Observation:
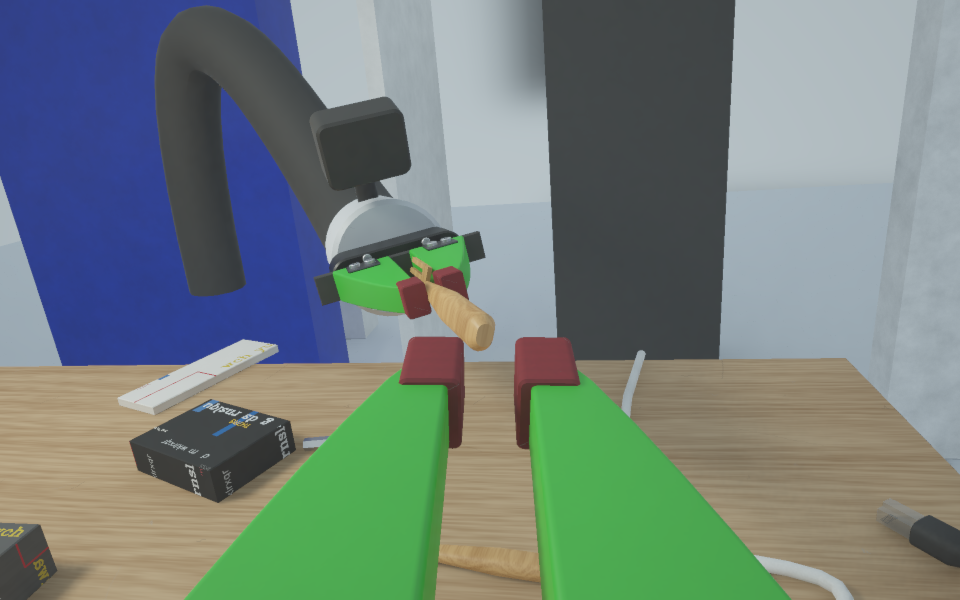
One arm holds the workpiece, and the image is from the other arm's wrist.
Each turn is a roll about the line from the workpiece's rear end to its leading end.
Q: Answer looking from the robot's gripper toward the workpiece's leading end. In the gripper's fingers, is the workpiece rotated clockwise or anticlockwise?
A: anticlockwise
